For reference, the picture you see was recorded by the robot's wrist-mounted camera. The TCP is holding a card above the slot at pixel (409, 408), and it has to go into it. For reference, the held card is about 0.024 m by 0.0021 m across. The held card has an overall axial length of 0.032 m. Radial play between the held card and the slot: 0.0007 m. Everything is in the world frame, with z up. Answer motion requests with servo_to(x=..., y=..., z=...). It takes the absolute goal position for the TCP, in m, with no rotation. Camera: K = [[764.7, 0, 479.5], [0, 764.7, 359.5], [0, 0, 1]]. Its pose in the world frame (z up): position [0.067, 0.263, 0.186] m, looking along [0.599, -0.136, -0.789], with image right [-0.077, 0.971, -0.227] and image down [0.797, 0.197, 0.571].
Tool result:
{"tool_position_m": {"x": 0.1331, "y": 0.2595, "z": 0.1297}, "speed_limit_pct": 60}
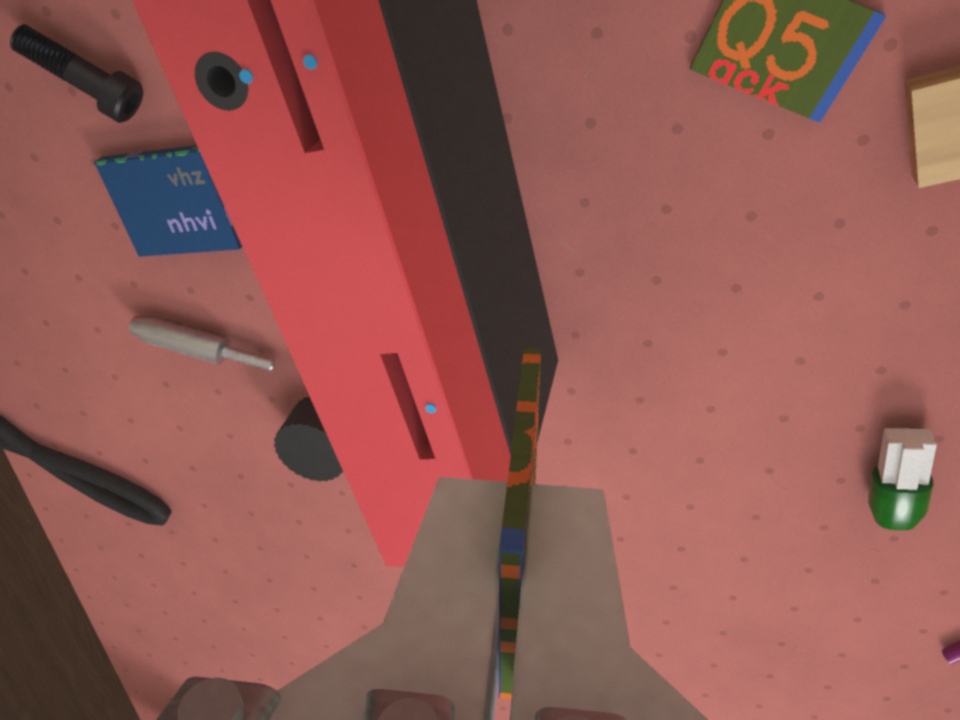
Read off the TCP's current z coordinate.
0.1297

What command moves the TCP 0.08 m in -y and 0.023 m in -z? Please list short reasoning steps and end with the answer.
Now at {"x": 0.1331, "y": 0.2595, "z": 0.1297}
Move by {"x": 0.0000, "y": -0.0800, "z": -0.0230}
x: 0.1331 + 0.0000 = 0.1331
y: 0.2595 - 0.0800 = 0.1795
z: 0.1297 - 0.0230 = 0.1067
=> servo_to(x=0.1331, y=0.1795, z=0.1067)
